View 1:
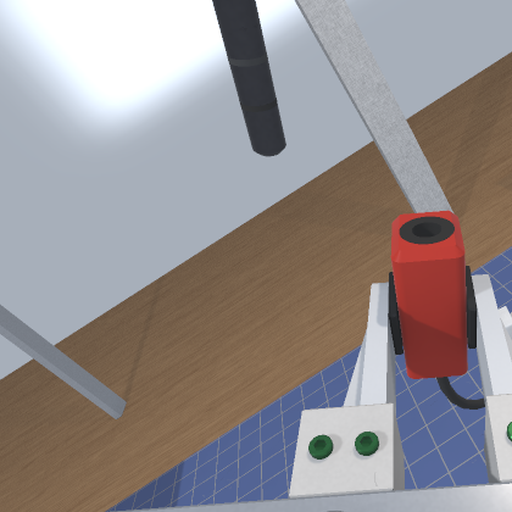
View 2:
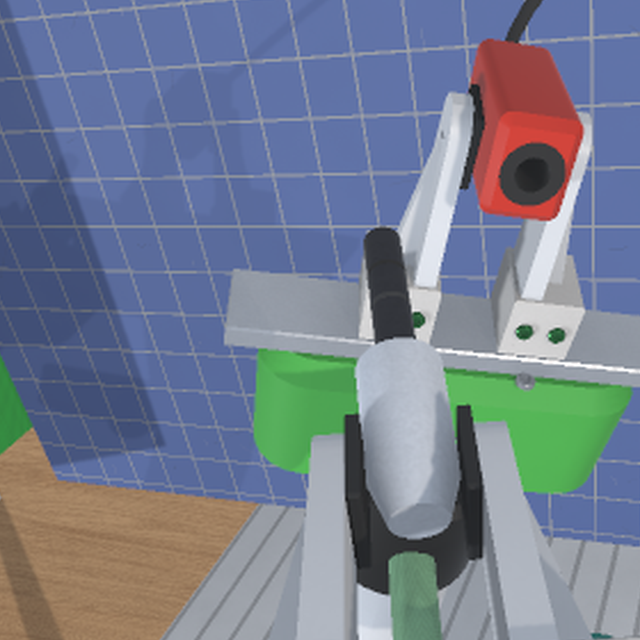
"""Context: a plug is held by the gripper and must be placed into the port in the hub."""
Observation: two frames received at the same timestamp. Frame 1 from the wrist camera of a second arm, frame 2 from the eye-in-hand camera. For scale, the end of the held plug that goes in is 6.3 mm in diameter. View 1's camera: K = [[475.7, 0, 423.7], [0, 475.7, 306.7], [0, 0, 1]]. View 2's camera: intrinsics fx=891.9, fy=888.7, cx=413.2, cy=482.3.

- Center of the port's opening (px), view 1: (426, 229)
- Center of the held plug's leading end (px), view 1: (270, 150)
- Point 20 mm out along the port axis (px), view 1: (419, 142)
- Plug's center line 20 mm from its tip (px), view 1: (242, 36)
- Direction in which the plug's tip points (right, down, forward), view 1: [-0.01, 0.69, 0.73]
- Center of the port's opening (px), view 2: (532, 175)
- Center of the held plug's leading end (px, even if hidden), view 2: (381, 238)
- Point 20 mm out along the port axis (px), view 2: (549, 229)
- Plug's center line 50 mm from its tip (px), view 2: (413, 476)
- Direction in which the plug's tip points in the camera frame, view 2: [-0.11, -0.81, 0.58]
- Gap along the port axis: 22 mm
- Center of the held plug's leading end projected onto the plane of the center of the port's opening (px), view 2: (377, 176)
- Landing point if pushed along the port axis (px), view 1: (298, 250)
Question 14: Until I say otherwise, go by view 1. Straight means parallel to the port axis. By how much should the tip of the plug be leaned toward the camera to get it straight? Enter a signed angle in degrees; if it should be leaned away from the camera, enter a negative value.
9.1°
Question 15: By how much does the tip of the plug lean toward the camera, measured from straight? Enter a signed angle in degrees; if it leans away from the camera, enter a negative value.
-9.1°
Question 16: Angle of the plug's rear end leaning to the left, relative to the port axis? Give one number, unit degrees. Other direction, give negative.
-3.1
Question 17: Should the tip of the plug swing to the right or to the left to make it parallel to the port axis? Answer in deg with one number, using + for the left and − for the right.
-3.1
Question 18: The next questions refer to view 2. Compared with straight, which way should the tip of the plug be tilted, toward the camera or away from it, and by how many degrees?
Away from the camera, 9.5°
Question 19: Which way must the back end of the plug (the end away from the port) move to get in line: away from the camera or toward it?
Toward it
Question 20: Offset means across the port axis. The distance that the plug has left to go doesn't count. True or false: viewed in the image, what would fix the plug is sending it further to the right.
True
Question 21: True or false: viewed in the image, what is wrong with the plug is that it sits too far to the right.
False
